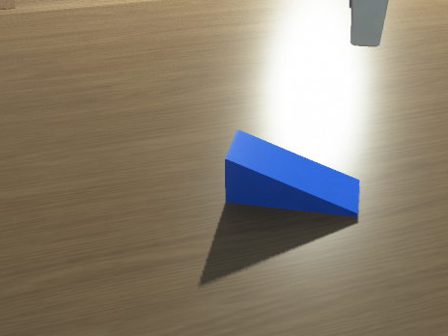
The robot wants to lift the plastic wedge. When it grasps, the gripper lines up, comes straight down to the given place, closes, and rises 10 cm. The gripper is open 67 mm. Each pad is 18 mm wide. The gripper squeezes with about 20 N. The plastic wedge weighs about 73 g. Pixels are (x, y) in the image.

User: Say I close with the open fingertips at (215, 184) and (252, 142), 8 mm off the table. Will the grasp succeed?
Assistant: No.
